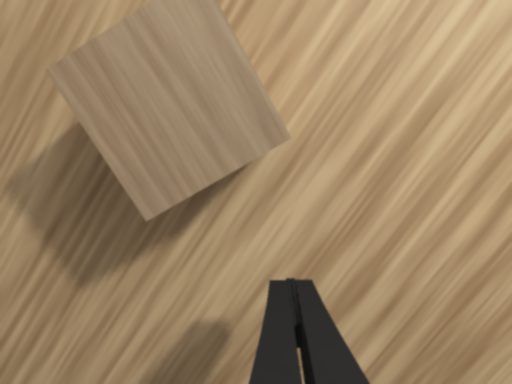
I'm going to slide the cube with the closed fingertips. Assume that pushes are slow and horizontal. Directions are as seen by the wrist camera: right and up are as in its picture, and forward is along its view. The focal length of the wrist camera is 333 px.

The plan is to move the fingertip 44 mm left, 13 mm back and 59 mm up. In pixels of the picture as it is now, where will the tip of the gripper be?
[178, 145]

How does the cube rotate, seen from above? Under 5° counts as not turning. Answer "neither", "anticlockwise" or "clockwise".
clockwise

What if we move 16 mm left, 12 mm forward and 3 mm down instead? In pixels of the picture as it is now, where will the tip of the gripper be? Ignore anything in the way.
[251, 287]

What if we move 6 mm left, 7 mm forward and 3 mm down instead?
[274, 291]
